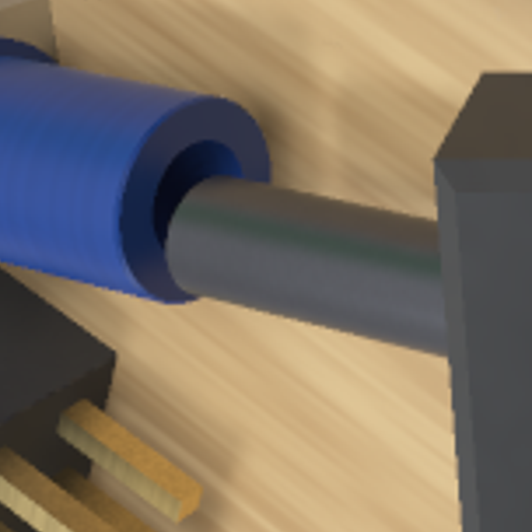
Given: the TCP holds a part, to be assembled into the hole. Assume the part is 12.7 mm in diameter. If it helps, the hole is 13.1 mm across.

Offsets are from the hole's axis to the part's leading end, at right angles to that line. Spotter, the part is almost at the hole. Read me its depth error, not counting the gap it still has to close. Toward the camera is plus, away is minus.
+2.2 mm
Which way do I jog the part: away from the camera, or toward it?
away
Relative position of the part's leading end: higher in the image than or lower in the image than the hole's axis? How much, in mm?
lower, 3.2 mm
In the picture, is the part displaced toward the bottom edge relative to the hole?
Yes
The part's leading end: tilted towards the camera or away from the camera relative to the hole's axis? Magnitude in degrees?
0°
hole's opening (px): (199, 200)
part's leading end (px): (203, 232)
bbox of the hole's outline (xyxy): [152, 140, 243, 261]
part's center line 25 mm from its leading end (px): (396, 278)
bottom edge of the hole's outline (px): (181, 260)
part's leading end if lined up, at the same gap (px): (226, 206)
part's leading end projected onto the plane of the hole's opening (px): (176, 226)
